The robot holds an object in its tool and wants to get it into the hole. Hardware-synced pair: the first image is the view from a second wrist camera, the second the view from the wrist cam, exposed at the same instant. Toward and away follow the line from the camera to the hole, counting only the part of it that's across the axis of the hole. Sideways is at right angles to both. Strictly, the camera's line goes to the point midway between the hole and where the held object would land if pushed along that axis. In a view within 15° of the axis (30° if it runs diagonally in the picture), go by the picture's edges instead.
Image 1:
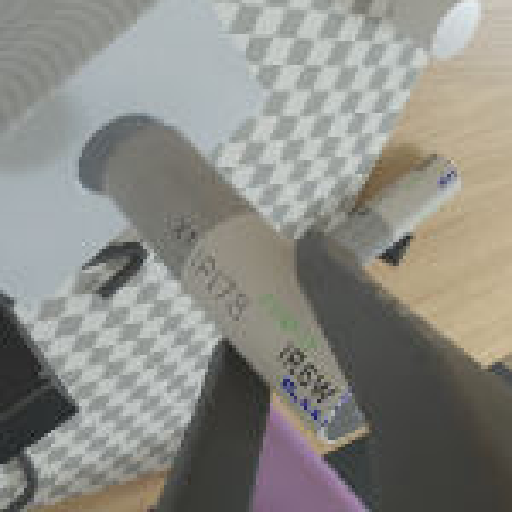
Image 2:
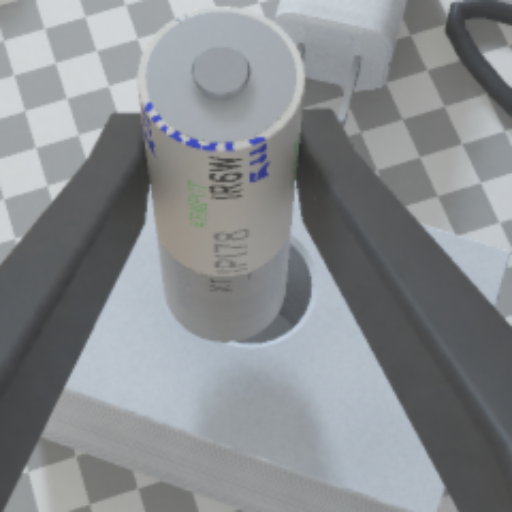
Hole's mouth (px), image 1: (122,157)
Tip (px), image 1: (144,164)
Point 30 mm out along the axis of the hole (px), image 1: (199,243)
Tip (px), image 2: (224,284)
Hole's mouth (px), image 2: (250,283)
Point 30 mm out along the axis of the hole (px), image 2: (250,212)
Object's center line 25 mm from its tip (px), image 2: (223,224)
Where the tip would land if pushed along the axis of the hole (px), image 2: (225,305)
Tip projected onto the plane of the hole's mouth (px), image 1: (120,137)
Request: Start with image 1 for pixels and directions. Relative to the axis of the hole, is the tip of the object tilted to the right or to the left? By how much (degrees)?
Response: 1 deg right
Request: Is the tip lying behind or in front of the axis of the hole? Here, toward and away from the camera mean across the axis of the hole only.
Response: In front
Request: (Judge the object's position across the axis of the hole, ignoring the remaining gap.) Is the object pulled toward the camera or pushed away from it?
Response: pulled
